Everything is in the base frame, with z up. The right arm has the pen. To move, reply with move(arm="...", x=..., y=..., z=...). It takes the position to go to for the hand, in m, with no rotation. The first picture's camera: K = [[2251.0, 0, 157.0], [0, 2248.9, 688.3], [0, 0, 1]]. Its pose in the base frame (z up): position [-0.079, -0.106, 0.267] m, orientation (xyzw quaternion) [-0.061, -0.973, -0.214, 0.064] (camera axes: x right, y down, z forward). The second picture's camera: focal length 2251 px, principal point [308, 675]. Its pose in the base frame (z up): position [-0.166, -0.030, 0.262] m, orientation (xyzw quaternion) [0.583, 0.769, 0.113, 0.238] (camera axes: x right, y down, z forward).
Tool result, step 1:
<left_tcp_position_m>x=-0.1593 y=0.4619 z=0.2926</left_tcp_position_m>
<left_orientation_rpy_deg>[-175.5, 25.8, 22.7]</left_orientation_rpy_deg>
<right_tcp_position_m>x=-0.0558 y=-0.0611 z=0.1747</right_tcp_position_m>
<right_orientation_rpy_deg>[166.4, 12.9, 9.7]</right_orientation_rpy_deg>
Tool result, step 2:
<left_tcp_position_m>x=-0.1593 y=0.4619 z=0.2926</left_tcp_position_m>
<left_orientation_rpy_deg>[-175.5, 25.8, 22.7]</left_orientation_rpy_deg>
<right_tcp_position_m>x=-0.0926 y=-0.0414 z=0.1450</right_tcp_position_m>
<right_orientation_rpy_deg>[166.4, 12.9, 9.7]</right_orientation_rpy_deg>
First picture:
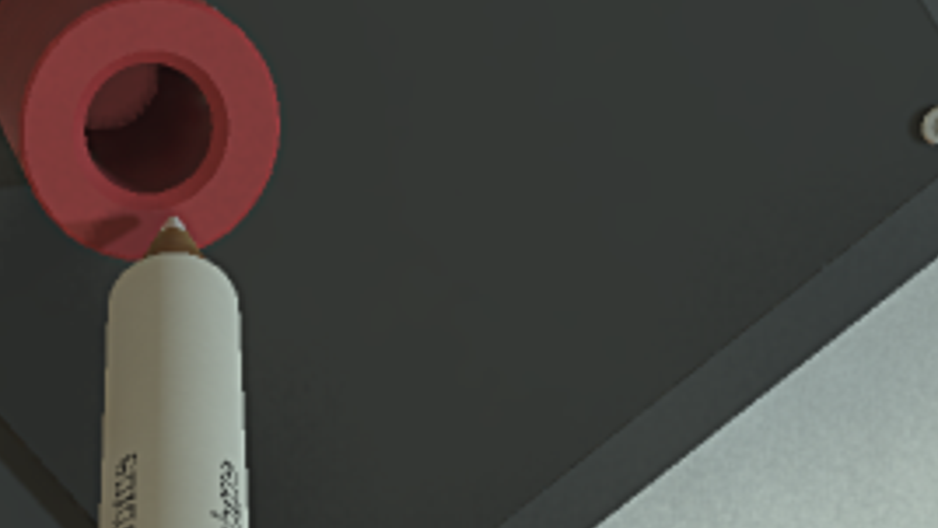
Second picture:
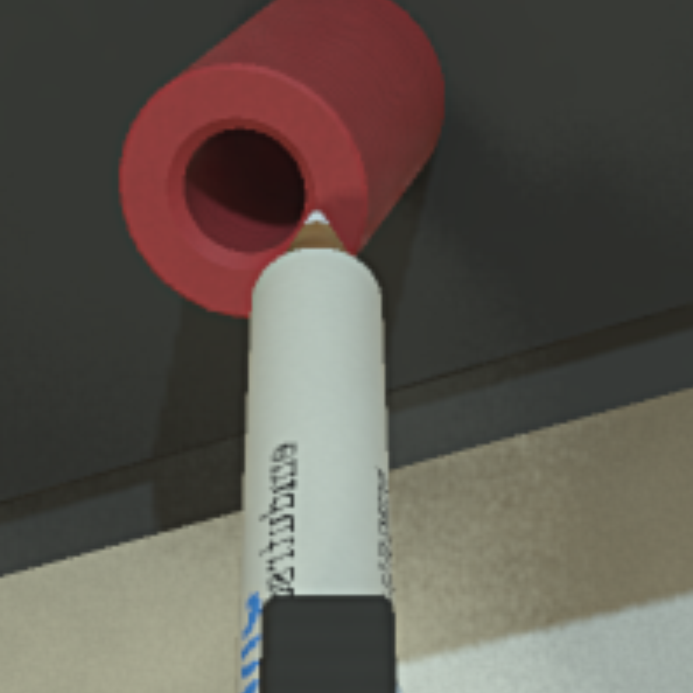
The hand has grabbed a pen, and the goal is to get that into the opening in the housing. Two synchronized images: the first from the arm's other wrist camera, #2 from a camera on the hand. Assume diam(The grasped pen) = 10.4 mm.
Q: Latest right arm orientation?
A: [166.4, 12.9, 9.7]
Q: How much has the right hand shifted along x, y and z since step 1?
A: x=-0.0368 y=0.0197 z=-0.0297
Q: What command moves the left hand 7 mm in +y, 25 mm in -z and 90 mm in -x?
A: move(arm="left", x=-0.2493, y=0.4689, z=0.2676)
